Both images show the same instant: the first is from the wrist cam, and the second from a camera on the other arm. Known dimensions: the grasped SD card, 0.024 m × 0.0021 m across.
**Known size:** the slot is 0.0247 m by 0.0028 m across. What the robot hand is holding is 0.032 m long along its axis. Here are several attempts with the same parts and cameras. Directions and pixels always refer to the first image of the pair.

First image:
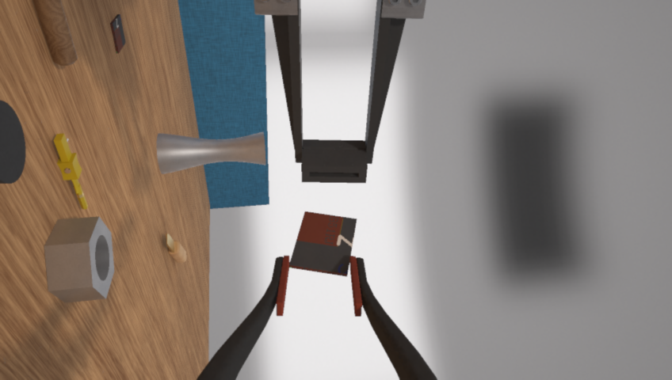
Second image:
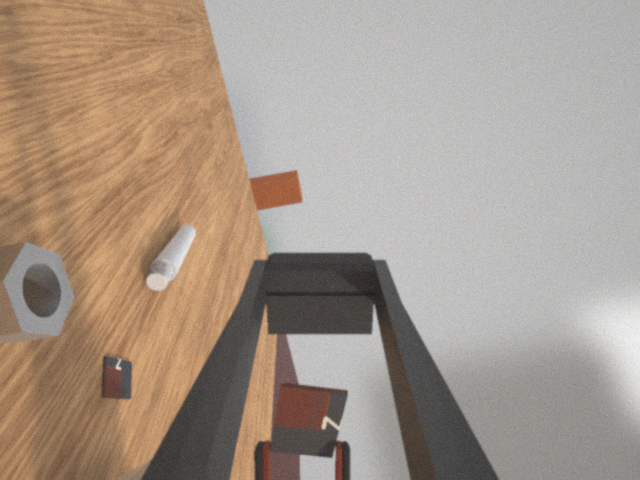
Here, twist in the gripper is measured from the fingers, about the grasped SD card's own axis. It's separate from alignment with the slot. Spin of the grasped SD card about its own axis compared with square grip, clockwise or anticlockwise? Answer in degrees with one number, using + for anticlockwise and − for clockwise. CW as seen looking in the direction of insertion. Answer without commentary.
-1
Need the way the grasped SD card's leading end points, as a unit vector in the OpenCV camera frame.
[0.15, -0.65, 0.74]

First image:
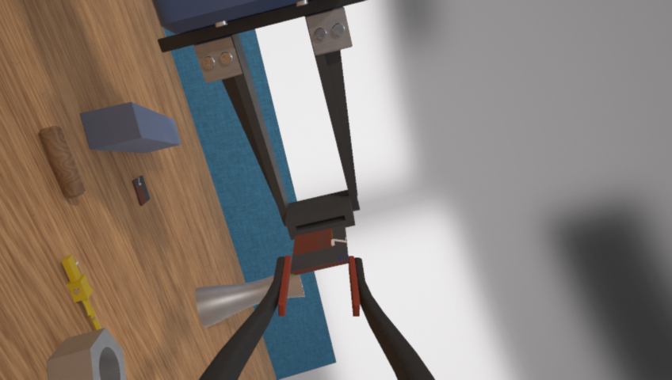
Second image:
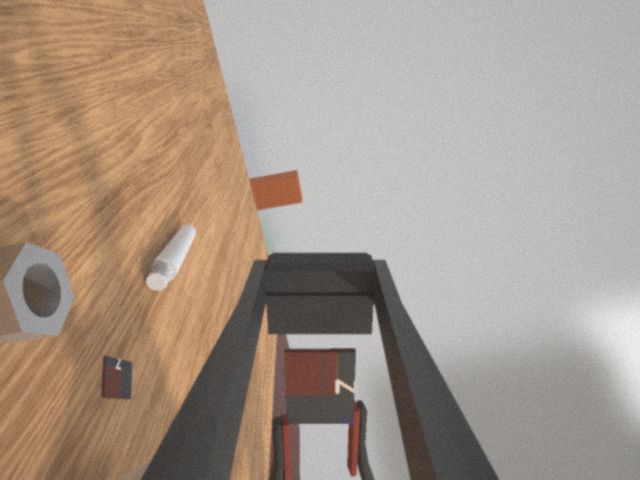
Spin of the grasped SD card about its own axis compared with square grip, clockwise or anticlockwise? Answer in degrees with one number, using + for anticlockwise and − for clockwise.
15
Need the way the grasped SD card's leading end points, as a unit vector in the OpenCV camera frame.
[-0.03, -0.36, 0.93]

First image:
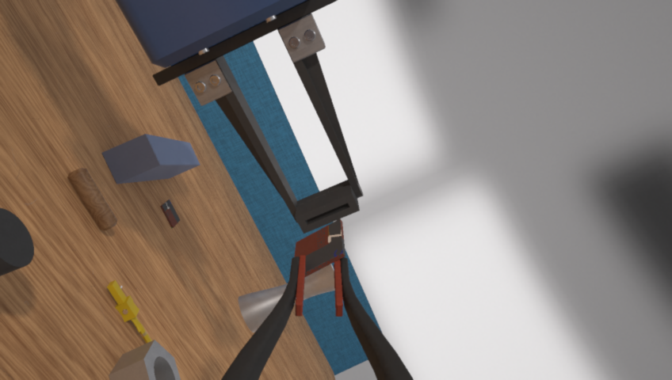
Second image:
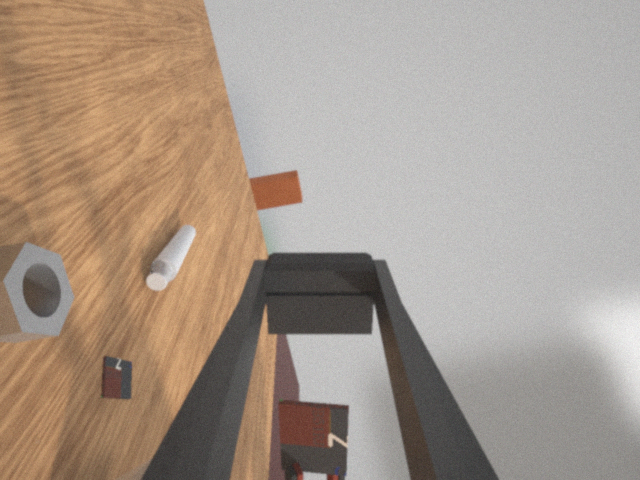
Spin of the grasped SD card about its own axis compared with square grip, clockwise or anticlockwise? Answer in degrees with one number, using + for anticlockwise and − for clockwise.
32
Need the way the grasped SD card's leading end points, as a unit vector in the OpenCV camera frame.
[-0.03, -0.37, 0.93]
